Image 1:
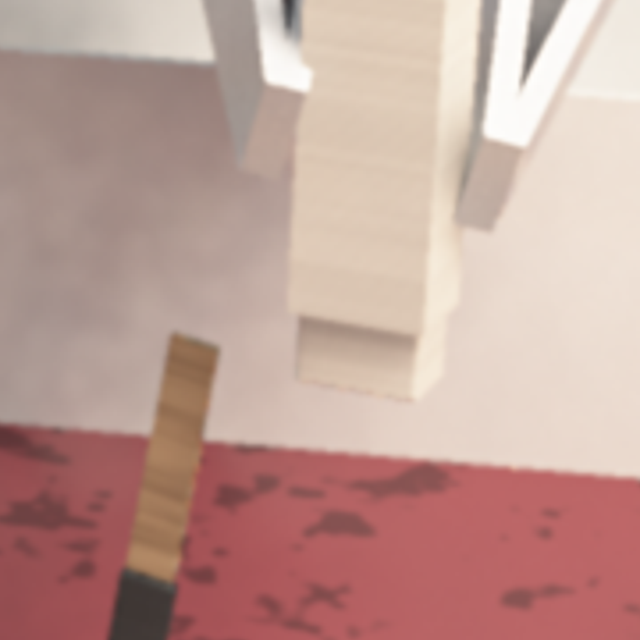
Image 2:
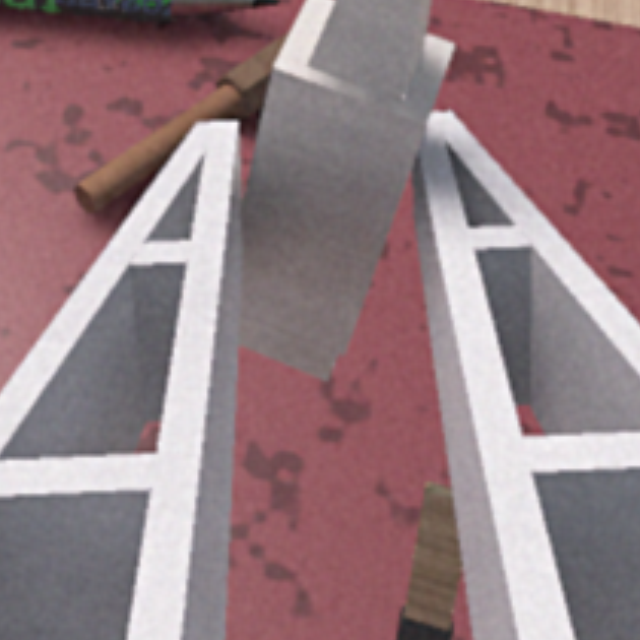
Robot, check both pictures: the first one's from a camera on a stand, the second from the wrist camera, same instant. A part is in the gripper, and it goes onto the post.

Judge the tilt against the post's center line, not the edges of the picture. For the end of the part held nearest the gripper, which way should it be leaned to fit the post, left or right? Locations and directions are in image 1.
right

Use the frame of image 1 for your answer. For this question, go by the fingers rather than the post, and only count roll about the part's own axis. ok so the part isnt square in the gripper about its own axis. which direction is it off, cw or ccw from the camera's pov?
cw

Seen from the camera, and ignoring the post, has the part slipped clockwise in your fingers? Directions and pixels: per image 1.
Yes

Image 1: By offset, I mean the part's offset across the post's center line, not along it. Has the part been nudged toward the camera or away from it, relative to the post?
Toward it

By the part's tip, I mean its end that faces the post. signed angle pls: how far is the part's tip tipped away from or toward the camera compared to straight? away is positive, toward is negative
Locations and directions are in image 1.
-3°

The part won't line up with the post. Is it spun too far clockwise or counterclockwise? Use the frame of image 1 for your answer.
It's spun 3° too far clockwise.

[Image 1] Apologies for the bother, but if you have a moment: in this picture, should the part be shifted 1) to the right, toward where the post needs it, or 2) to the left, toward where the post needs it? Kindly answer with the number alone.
2

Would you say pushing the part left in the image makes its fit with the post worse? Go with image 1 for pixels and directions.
No

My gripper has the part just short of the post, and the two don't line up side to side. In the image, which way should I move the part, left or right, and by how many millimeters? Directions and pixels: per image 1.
Left, 19.9 mm
